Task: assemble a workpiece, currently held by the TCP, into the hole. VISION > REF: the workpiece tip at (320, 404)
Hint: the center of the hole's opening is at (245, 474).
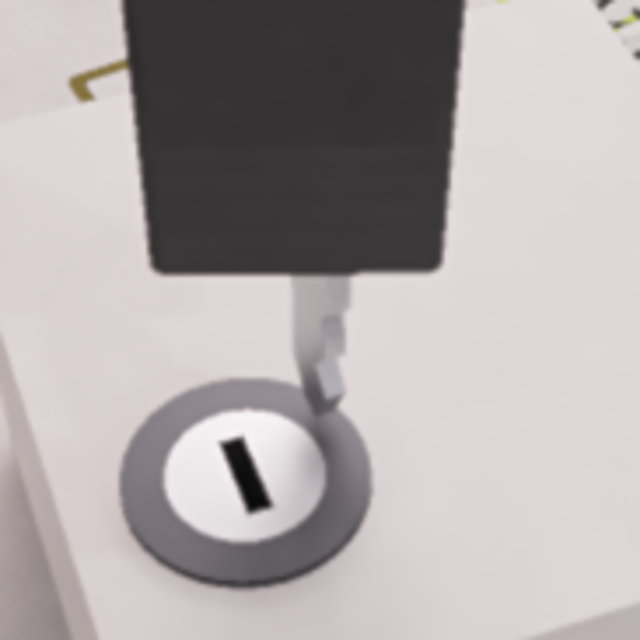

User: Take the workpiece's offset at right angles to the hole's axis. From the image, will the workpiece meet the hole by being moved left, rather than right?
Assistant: Yes
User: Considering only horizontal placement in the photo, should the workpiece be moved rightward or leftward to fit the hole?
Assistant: It should be moved leftward.
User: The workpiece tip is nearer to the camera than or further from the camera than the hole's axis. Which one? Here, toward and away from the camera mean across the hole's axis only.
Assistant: further
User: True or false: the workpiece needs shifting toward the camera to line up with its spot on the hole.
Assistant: True
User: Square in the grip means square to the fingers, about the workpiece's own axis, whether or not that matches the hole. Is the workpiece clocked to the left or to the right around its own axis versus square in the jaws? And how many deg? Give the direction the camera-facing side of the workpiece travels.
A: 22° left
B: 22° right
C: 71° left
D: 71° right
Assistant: B
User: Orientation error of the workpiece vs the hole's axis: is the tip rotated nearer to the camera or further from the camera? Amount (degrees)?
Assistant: 0°
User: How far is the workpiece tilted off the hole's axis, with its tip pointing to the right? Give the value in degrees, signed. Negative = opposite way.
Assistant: 0
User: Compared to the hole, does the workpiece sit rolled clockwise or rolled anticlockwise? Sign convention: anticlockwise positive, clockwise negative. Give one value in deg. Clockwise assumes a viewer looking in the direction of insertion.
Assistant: +3
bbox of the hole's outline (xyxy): [216, 434, 275, 516]
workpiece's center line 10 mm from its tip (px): (320, 330)
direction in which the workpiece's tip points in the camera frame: [0.02, 0.63, 0.77]
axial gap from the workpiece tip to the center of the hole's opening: 2.0 mm
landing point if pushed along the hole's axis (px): (320, 418)
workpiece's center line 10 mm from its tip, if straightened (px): (320, 330)
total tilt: 0°
